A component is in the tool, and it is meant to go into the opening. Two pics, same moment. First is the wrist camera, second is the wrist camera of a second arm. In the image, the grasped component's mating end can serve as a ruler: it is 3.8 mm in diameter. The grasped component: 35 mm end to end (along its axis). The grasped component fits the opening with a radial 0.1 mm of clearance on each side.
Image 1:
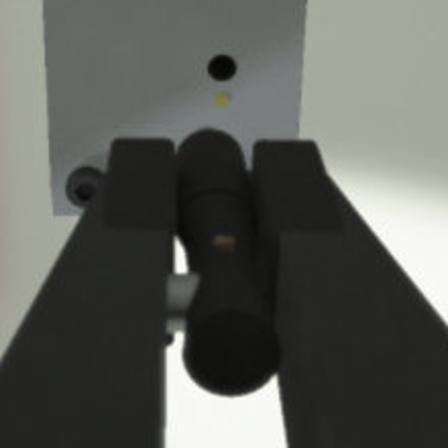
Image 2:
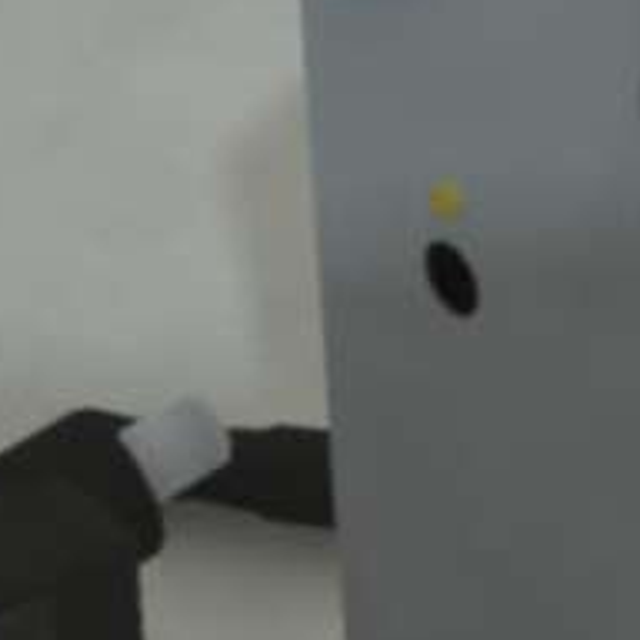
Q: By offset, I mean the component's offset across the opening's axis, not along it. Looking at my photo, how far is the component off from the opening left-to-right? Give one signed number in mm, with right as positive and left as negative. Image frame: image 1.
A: -3.2 mm
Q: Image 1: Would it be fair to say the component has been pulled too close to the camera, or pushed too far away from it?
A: pushed
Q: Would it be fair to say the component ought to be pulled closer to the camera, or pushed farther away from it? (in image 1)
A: pulled
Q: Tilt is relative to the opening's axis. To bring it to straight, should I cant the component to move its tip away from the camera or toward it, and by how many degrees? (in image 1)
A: Tip toward the camera, 4.5°
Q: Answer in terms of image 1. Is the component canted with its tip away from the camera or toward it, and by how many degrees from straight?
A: Tip away from the camera, 4.5°
